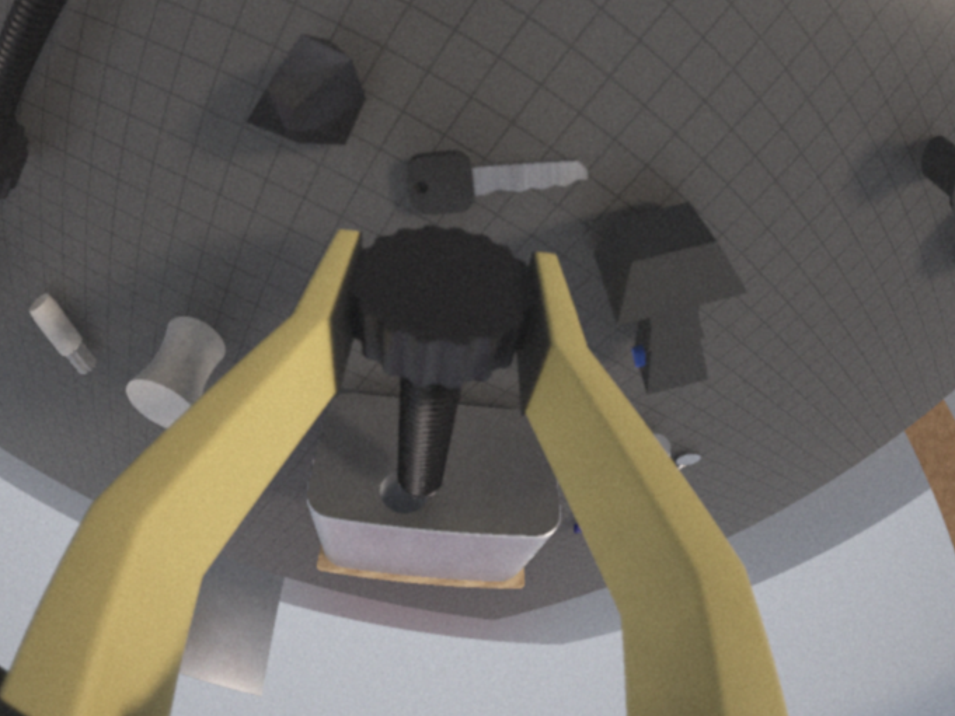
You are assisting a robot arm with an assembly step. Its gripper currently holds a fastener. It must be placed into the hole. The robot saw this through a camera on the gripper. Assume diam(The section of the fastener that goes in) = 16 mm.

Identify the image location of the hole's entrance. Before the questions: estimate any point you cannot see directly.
[404, 491]

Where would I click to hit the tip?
[419, 479]

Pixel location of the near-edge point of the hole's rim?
[401, 513]

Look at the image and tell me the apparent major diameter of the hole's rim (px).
48 px

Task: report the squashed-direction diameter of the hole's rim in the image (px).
42 px

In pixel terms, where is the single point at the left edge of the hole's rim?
[380, 488]

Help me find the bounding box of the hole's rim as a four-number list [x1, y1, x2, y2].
[380, 470, 428, 513]

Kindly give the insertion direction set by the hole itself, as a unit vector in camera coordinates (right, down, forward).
[-0.10, 0.73, 0.67]

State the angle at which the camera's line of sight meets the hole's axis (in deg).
26°

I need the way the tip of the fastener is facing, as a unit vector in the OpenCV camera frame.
[-0.08, 0.73, 0.68]

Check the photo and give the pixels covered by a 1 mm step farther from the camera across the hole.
2.4

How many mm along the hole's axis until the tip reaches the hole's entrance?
11 mm

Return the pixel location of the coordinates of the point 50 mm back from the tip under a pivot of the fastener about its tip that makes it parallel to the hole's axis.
[432, 391]

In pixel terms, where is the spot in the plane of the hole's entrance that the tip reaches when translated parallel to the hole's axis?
[417, 492]

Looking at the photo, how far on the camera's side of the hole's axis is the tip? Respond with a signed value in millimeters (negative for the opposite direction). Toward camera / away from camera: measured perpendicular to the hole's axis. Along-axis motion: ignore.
0

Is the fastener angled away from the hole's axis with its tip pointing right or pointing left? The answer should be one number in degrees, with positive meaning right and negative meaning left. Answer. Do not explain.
1

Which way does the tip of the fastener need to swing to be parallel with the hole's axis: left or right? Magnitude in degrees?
Left, 1°

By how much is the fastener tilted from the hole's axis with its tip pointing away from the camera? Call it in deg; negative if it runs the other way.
0

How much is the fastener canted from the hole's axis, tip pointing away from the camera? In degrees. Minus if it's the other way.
0
